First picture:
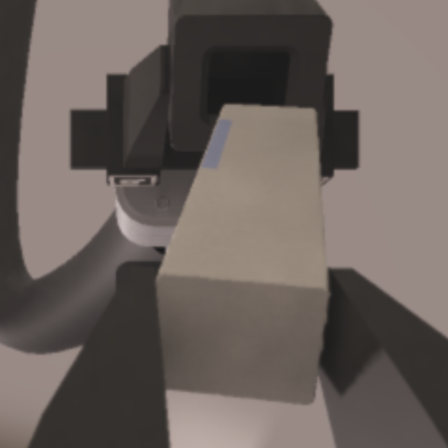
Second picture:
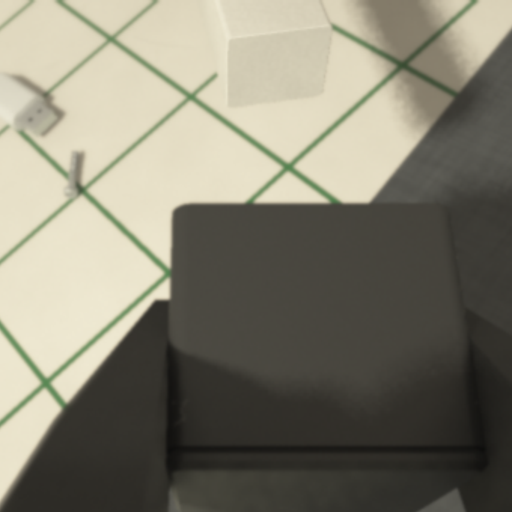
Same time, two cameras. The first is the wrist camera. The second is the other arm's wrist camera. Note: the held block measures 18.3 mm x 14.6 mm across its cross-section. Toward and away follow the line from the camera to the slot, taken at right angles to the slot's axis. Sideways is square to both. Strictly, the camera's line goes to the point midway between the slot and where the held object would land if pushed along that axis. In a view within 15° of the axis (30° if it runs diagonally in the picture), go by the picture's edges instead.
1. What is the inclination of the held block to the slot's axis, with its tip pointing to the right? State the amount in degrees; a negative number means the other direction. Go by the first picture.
6
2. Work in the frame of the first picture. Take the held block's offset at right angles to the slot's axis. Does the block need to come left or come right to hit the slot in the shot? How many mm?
Right, 0.7 mm
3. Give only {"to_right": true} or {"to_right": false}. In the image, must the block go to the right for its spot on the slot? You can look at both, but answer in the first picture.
{"to_right": true}
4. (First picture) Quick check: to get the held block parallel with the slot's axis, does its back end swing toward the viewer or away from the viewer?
Away
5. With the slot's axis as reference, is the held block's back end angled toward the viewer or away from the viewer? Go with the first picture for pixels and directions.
Toward
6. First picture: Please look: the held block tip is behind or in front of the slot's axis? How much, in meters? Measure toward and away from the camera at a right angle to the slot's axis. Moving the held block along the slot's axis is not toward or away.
0.0019 m in front
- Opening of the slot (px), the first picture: (248, 86)
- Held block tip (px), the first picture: (265, 142)
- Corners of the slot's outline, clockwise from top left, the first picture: (210, 53), (292, 53), (285, 117), (206, 117)
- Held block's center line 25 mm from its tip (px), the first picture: (260, 177)
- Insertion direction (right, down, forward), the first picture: [0.02, -0.56, 0.83]
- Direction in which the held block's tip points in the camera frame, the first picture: [0.20, -0.45, 0.87]
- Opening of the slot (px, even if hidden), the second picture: (297, 265)
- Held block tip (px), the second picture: (277, 68)
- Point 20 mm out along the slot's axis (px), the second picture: (291, 158)
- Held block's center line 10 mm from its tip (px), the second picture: (265, 33)
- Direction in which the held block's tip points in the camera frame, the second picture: [0.18, 0.86, -0.48]
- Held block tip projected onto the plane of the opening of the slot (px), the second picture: (287, 270)
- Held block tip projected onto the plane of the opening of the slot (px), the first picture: (243, 80)
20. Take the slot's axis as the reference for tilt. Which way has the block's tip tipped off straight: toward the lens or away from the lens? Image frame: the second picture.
Toward the lens, by 6°.
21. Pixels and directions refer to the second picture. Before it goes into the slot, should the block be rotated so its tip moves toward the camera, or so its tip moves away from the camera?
It should be rotated so its tip moves away from the camera.
